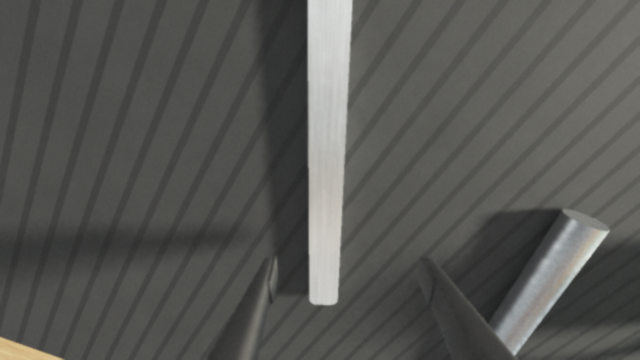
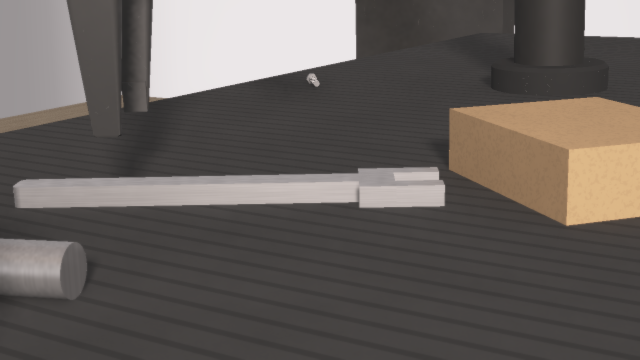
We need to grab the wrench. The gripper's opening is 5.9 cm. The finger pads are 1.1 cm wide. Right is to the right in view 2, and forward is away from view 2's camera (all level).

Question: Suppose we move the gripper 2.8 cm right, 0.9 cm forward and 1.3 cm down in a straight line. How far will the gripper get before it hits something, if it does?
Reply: All the way
